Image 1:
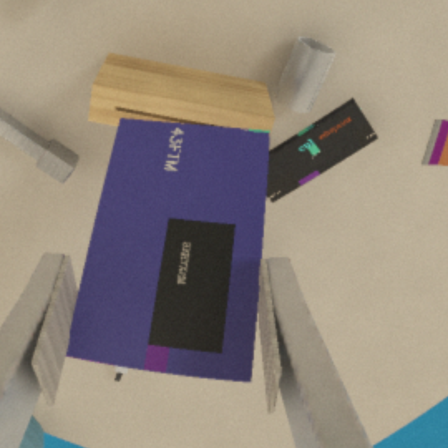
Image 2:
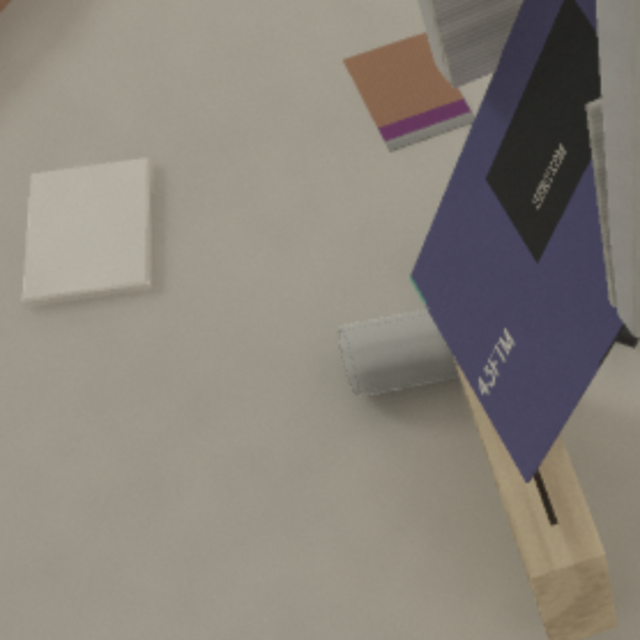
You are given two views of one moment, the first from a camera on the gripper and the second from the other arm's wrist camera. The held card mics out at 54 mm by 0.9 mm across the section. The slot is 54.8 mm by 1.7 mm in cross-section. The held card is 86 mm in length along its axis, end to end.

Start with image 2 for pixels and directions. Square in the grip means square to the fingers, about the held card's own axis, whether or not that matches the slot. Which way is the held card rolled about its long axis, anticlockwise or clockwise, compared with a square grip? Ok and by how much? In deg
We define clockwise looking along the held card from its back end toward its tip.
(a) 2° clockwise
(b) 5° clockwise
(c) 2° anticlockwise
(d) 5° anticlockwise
c
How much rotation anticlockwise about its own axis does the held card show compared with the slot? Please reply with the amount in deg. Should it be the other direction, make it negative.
11
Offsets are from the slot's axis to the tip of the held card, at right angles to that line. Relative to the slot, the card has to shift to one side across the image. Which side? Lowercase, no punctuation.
right
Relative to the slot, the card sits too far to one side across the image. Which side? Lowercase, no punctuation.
left
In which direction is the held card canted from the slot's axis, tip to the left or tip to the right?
left
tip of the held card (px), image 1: (194, 124)
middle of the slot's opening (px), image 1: (184, 121)
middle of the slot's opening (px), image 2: (517, 420)
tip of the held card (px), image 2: (467, 378)
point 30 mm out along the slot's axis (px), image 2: (495, 335)
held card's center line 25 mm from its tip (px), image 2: (509, 294)
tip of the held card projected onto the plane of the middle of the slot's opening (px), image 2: (480, 421)
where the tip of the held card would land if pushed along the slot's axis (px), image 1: (194, 105)
